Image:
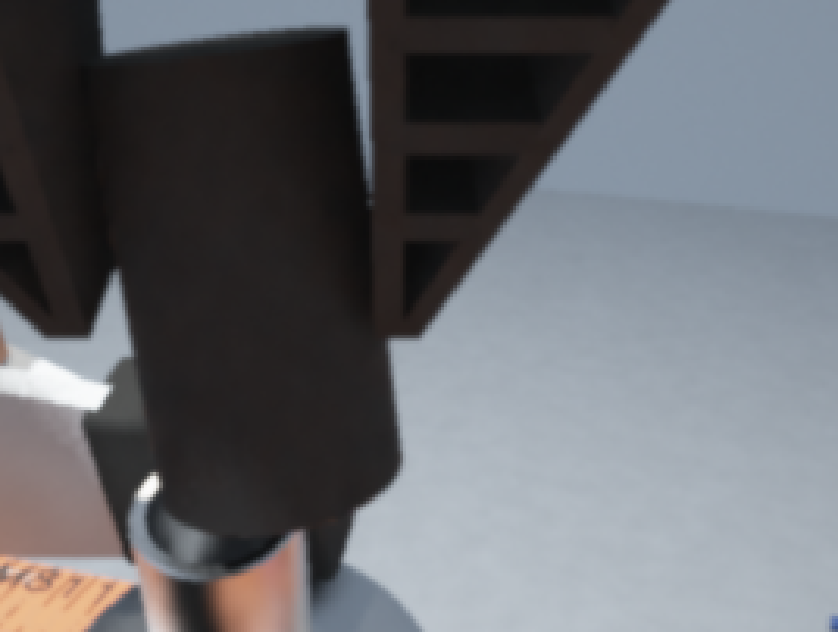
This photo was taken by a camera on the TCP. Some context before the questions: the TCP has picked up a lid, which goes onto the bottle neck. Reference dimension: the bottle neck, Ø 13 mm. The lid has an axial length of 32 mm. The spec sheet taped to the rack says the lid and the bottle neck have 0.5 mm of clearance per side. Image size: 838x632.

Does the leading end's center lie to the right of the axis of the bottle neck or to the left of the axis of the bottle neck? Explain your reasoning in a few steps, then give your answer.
Leading end at (283, 475), bottle neck at (216, 507)
Gap along the axis ≈ 3.3 mm
Pushed straight on, it lands at (285, 506)
Its miss has a component of 69.4 px to the right
Scale that way ≈ 13.41 px/mm
Offset = 69.4 / 13.41 = 5.2 mm
Answer: Right

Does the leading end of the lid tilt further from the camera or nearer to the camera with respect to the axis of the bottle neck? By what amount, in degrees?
20° nearer

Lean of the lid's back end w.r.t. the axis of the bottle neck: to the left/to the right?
Left
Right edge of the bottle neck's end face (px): (302, 495)
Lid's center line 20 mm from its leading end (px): (242, 214)
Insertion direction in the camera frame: [0.00, 0.83, 0.55]
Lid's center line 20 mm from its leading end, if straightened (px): (265, 252)
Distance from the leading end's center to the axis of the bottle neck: 5.2 mm
